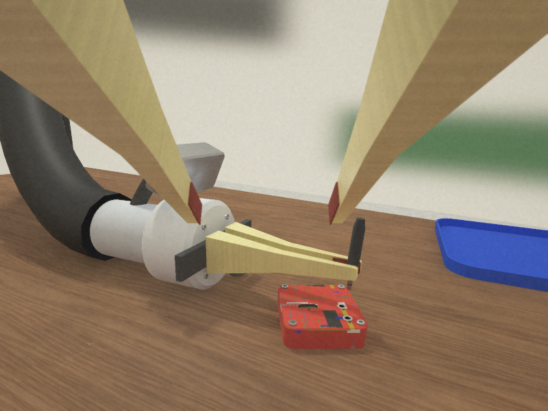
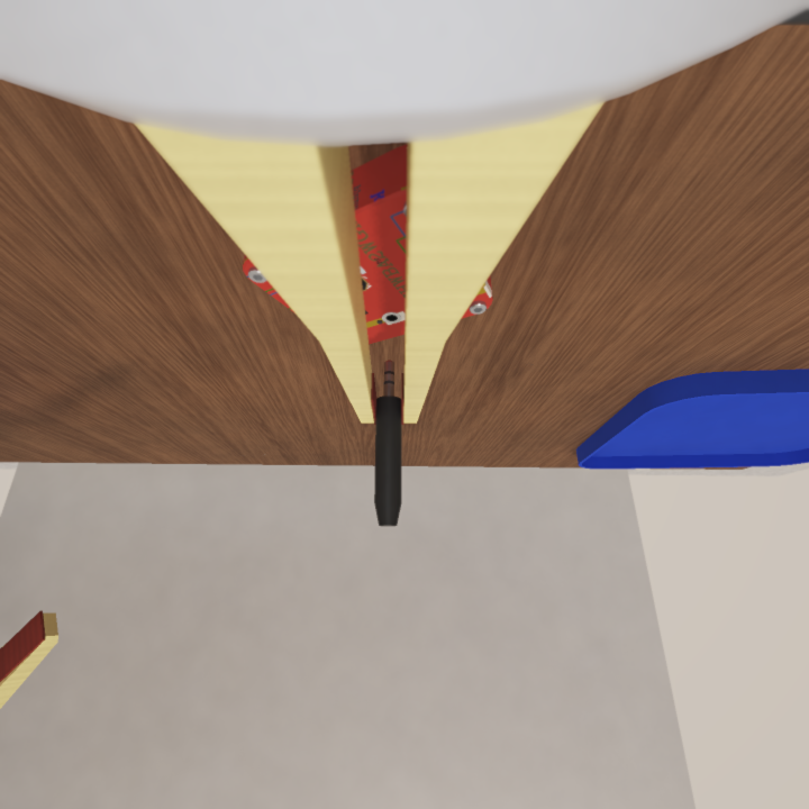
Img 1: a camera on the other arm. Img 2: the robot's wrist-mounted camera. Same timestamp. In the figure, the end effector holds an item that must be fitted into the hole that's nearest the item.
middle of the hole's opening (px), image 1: (341, 306)
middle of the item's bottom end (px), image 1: (348, 289)
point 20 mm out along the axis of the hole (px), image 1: (344, 281)
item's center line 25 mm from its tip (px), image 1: (354, 258)
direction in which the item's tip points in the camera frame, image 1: [-0.10, 0.96, 0.27]
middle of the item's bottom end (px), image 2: (389, 361)
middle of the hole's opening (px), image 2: (391, 317)
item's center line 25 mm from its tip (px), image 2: (388, 431)
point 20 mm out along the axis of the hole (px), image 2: (391, 369)
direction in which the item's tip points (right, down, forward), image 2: [0.00, -0.95, 0.32]
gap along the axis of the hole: 15.1 mm
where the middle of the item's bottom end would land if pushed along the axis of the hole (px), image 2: (389, 324)
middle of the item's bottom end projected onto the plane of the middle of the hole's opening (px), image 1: (346, 308)
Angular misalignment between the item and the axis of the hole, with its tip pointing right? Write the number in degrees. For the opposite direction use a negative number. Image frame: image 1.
-3.3
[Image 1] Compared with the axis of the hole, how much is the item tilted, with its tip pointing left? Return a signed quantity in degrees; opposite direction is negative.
3.3
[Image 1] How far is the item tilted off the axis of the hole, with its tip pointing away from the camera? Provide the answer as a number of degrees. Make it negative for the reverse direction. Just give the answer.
0.6
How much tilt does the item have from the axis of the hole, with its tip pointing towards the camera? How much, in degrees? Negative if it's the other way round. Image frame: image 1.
-0.6
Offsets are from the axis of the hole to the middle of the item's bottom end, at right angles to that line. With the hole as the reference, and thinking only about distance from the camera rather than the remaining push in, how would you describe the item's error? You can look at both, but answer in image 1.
Closer to the camera than the target
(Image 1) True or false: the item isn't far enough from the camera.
True
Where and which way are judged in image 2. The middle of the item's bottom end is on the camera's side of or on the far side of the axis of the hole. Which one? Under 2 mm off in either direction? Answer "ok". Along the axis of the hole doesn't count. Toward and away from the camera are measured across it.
far side
